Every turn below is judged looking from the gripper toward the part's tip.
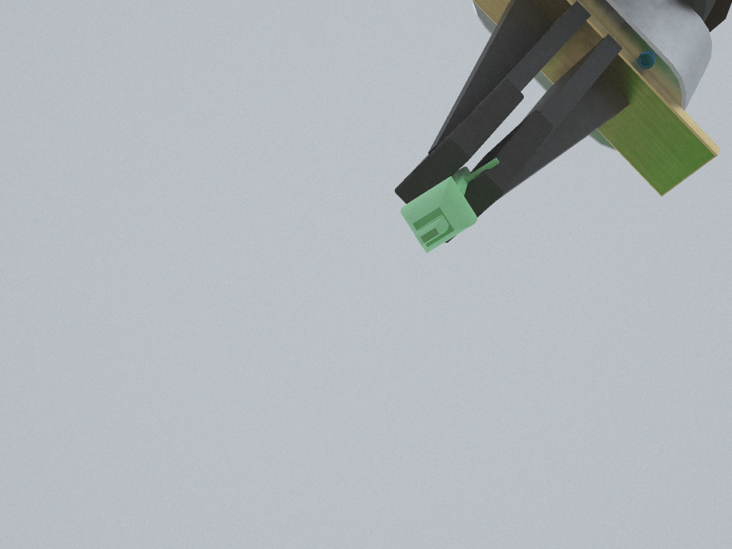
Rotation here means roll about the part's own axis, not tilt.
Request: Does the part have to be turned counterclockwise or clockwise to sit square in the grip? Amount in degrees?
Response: 12° clockwise

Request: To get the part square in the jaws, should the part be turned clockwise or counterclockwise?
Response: Clockwise
